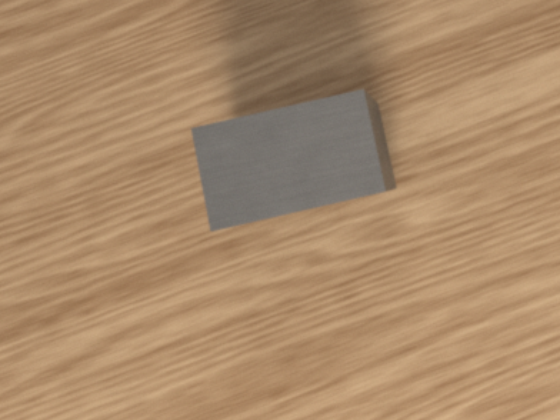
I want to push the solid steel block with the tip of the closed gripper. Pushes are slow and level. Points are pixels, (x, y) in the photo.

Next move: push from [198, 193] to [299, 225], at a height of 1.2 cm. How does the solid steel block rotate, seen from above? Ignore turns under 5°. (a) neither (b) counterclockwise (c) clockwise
b
